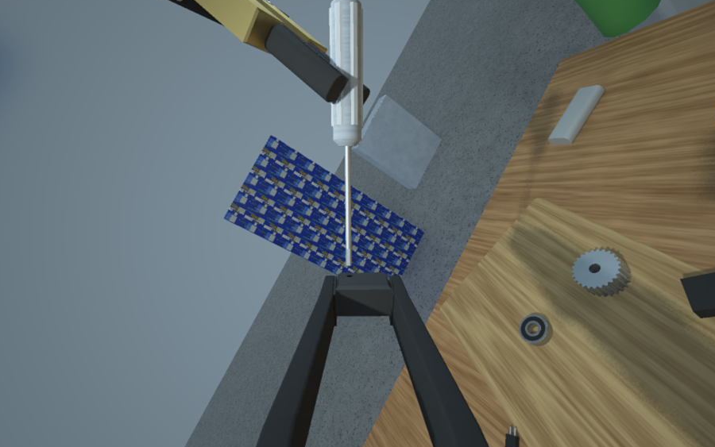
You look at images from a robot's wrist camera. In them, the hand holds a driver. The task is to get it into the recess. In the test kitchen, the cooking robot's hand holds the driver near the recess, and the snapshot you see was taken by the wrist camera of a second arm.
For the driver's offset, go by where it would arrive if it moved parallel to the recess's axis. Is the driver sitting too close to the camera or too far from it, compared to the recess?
Too far

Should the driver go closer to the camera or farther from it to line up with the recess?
Closer
